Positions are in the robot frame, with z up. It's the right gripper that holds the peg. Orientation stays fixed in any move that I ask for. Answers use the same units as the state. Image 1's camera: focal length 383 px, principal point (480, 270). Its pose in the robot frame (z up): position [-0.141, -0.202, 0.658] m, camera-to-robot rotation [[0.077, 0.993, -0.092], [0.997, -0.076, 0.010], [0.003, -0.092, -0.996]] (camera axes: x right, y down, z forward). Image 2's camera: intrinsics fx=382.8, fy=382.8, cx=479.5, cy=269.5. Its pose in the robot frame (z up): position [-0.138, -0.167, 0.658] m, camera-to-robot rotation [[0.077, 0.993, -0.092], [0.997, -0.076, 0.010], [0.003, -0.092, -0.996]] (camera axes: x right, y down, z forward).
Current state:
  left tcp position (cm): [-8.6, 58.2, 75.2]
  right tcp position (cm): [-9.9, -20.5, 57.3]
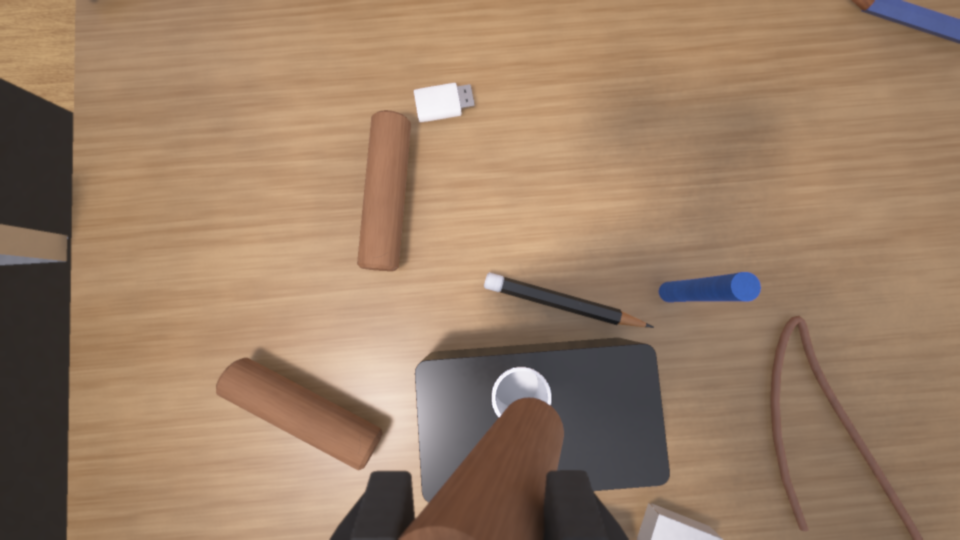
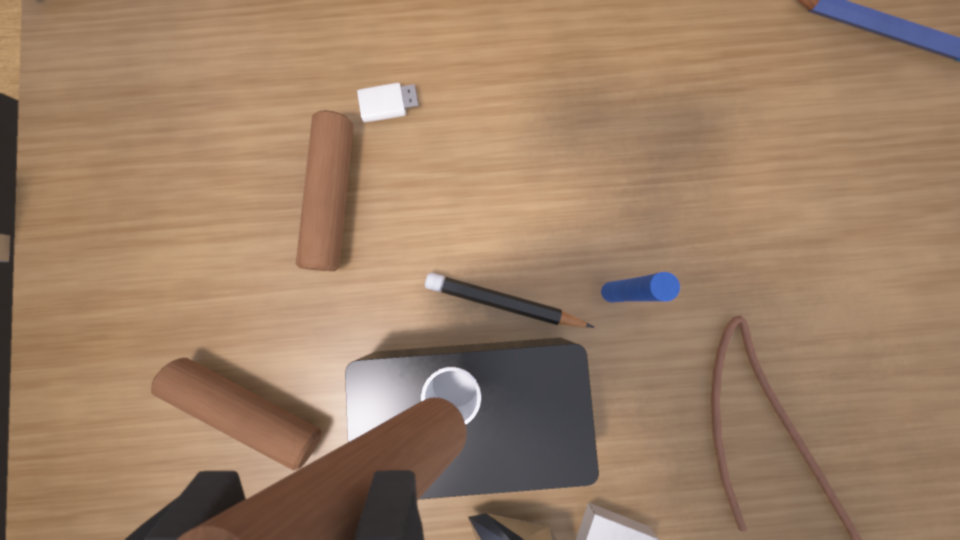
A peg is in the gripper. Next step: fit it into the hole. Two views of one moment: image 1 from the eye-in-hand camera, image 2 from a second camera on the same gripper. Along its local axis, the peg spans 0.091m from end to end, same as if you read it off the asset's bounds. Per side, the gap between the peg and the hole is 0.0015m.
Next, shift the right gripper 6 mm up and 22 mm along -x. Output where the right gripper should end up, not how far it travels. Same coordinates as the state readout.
[-12.1, -20.5, 57.9]
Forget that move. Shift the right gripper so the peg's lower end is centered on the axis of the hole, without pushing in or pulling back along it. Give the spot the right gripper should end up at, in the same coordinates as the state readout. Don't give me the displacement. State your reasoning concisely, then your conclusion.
Now at [-9.9, -20.5, 57.3]
Move by [0.0, 0.1, 0.0]
x: -9.9 + 0.0 = -9.9
y: -20.5 + 0.1 = -20.4
z: 57.3 + 0.0 = 57.3
Answer: [-9.9, -20.4, 57.3]
